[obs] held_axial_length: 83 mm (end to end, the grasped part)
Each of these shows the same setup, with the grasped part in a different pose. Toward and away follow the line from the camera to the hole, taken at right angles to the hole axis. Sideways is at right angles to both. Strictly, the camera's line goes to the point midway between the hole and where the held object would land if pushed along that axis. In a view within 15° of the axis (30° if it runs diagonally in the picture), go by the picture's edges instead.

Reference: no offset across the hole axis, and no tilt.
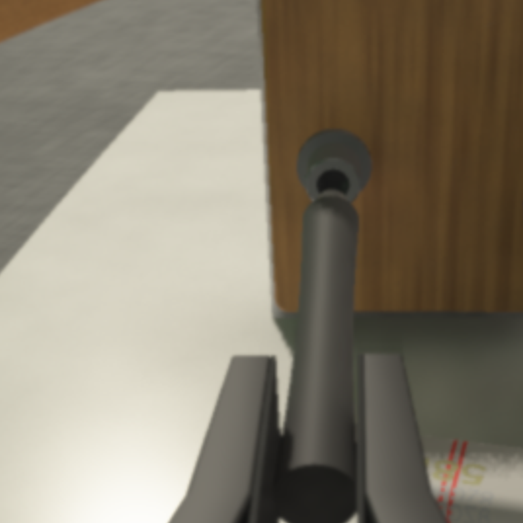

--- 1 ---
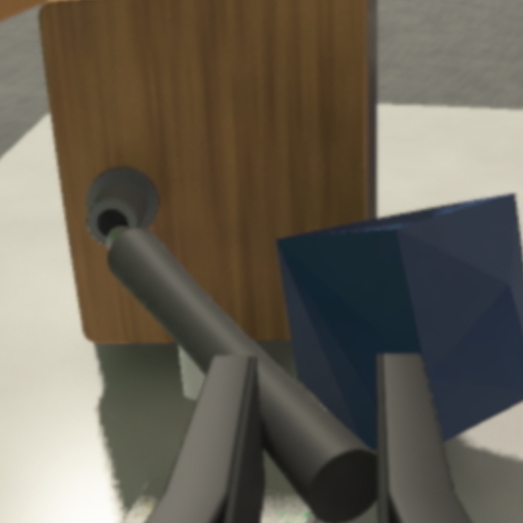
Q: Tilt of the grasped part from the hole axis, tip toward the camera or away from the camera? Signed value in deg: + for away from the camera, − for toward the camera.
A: 17
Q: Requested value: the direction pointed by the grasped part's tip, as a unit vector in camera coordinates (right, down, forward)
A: [-0.47, -0.51, 0.72]
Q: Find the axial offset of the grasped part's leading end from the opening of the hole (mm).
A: 14.9 mm

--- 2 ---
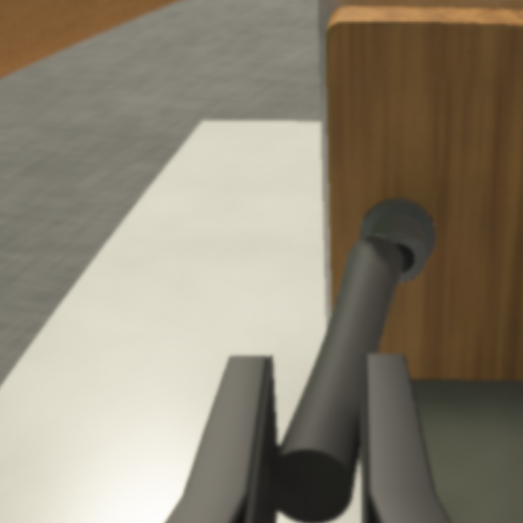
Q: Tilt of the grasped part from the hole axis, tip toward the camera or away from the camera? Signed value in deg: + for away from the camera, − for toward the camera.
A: 7
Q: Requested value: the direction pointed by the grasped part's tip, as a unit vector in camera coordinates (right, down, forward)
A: [0.11, -0.51, 0.85]
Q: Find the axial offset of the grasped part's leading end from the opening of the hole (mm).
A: 0.5 mm

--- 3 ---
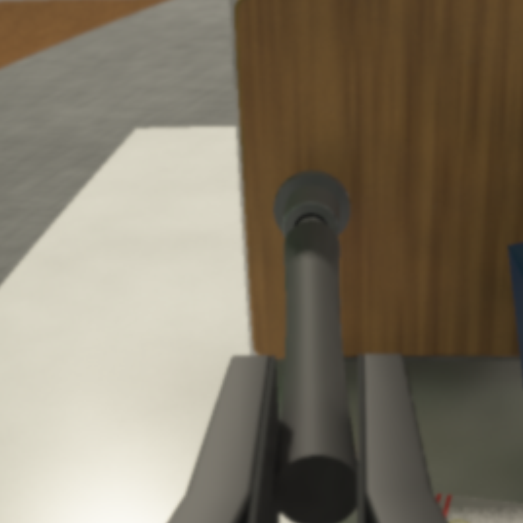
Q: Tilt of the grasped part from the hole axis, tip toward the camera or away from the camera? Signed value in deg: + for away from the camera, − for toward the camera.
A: 3
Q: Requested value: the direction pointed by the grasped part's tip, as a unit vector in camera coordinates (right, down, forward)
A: [-0.04, -0.55, 0.83]
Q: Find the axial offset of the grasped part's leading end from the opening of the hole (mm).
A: 0.8 mm

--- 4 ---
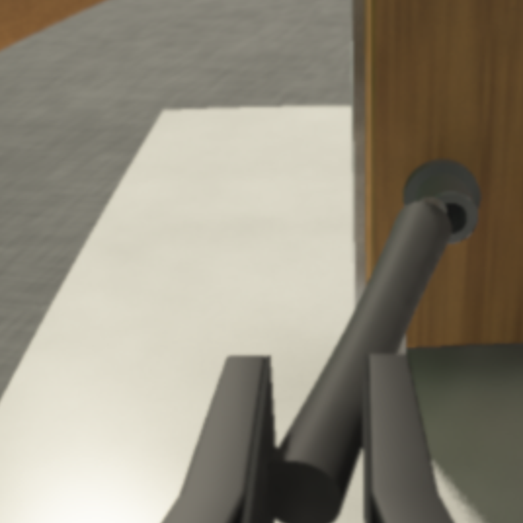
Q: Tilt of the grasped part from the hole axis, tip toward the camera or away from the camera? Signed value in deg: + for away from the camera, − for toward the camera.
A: 7
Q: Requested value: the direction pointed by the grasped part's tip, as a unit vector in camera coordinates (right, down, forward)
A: [0.23, -0.59, 0.77]
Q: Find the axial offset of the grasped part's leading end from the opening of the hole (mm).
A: 1.2 mm

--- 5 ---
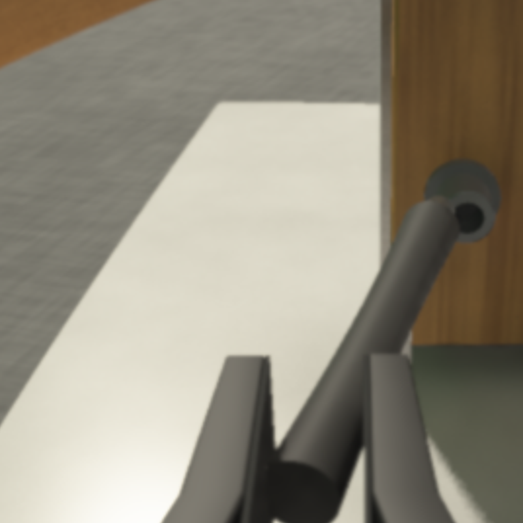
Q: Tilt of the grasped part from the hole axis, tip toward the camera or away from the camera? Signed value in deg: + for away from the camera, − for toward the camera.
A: 3
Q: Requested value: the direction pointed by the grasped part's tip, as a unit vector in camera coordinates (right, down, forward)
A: [0.25, -0.59, 0.77]
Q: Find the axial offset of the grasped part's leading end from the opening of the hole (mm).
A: 3.2 mm
